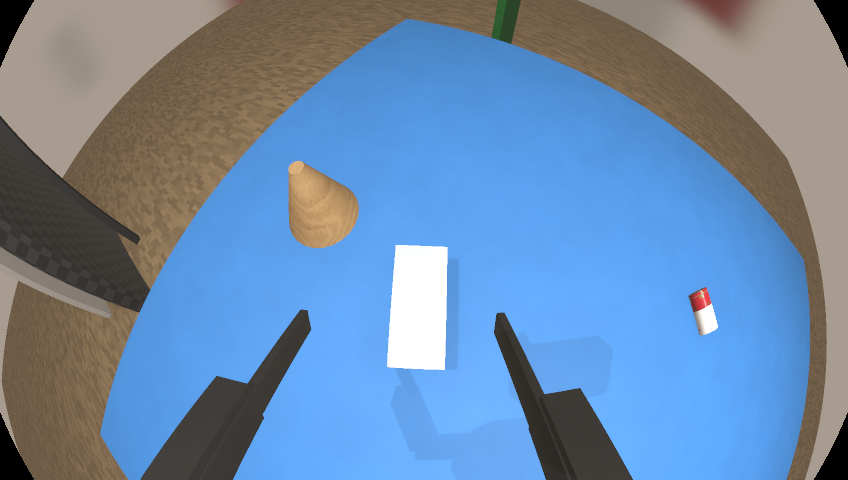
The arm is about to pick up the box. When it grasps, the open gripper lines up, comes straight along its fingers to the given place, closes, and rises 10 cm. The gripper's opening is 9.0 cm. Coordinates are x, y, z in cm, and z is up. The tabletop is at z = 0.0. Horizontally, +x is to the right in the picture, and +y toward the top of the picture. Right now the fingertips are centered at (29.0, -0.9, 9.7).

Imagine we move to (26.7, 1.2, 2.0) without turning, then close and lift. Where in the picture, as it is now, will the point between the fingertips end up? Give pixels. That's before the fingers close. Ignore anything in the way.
(378, 308)

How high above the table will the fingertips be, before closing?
2.0 cm

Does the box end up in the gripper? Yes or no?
No

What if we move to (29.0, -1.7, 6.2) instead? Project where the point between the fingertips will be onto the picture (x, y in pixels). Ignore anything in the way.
(404, 344)

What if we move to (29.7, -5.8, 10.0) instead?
(414, 428)
